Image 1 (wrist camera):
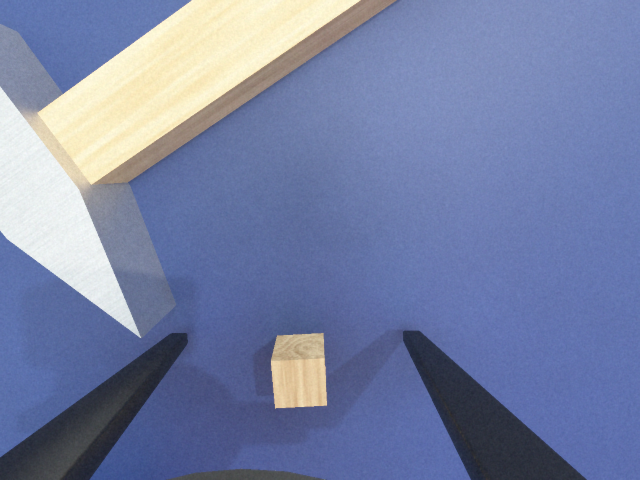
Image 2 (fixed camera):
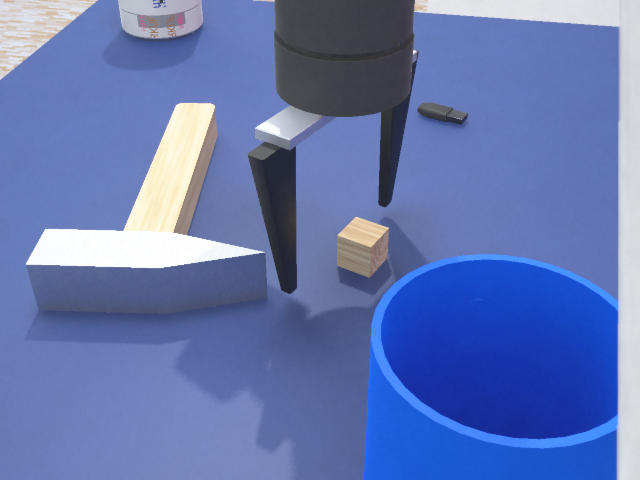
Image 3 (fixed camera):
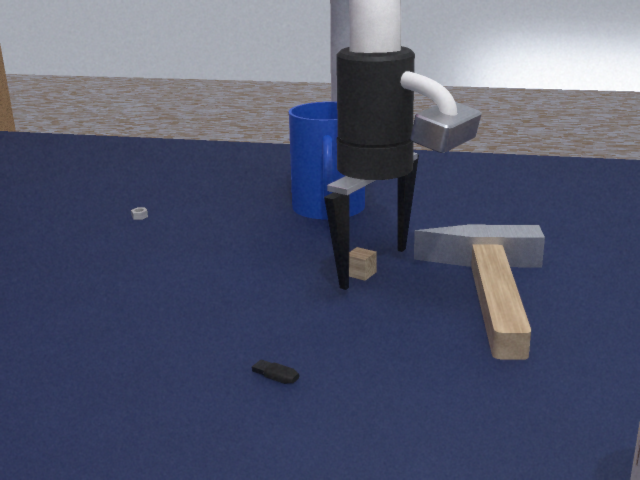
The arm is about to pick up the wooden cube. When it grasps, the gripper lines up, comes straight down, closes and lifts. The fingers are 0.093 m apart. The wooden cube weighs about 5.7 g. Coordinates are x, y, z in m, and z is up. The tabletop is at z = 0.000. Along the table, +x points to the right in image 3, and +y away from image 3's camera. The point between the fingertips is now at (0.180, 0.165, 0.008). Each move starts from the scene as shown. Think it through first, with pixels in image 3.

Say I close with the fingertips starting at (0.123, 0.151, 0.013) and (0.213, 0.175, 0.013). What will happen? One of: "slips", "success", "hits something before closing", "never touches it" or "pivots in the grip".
Open fingertips: (312, 272) and (408, 259)
Their height above the table: 0.013 m
Way in: clear.
The fingers overlap it by 0.009 m from their tips.
They meet a corner or a slope.
That's too steep for friction to hold.
Answer: slips

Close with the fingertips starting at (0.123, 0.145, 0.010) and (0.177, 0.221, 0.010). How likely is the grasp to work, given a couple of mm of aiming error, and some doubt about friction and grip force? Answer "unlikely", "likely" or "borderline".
Open fingertips: (313, 277) and (368, 242)
Their height above the table: 0.010 m
Way in: clear.
Between the pads: nothing. They close 0.007 m to the side of it.
Answer: unlikely

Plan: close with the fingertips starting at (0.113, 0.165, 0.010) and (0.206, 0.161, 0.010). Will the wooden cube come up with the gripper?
Open fingertips: (302, 269) and (402, 268)
Their height above the table: 0.010 m
Way in: clear.
The fingers overlap it by 0.012 m from their tips.
They only catch its edge, so the first finger pushes it aside.
Answer: No.

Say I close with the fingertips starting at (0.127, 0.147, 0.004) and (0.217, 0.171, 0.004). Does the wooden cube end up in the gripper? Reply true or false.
Open fingertips: (318, 282) and (413, 269)
Their height above the table: 0.004 m
Way in: clear.
The fingers overlap it by 0.017 m from their tips.
They meet a corner or a slope.
That's too steep for friction to hold.
Answer: false

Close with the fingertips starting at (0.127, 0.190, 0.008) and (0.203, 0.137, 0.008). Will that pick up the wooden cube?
Open fingertips: (317, 258) and (401, 281)
Their height above the table: 0.008 m
Way in: clear.
The fingers overlap it by 0.013 m from their tips.
Width at the pads: 0.021 m
Once gripped, the pads press on it head-on.
Weight: about 5.7 g
Center of mass: (361, 263), 0.009 m horizontally from the middle of where it's gripped
The pads can hold that.
Answer: Yes
